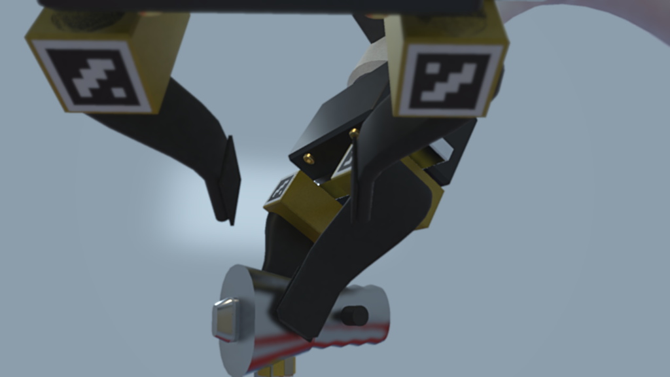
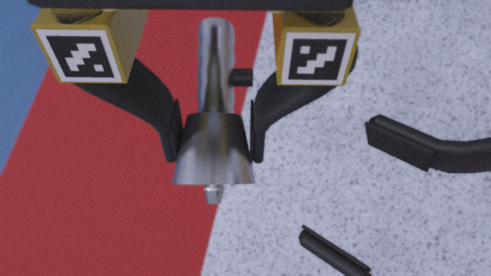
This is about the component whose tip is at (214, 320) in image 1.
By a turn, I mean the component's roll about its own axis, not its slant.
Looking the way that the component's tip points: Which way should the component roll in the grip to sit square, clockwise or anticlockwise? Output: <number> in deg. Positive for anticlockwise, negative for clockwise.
0
